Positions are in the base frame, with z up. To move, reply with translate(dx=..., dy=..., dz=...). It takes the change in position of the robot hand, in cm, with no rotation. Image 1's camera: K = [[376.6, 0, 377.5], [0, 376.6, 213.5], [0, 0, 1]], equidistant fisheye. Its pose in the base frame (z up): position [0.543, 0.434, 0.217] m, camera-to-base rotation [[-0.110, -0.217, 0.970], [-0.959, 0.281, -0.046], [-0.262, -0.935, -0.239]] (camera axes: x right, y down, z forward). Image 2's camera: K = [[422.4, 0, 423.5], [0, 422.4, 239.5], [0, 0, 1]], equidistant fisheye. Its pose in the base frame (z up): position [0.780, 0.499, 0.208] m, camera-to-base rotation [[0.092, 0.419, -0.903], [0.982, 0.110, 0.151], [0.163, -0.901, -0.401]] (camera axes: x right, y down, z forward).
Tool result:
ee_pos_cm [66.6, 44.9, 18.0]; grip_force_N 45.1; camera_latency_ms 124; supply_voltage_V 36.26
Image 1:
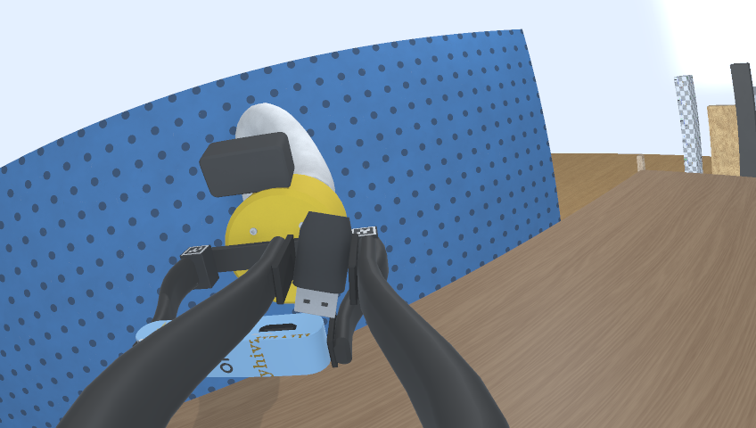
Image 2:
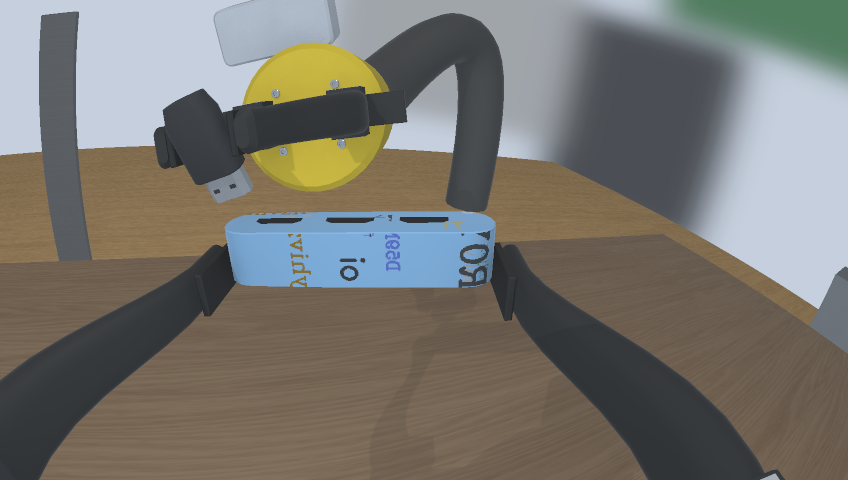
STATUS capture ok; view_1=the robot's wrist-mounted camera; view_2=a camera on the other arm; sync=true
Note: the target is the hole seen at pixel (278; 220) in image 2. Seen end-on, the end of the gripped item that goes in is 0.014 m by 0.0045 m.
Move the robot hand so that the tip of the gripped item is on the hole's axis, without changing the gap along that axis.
translate(dx=0.5, dy=1.5, dz=0.3)
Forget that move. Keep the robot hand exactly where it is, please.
translate(dx=0.0, dy=0.0, dz=0.0)
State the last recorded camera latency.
124 ms
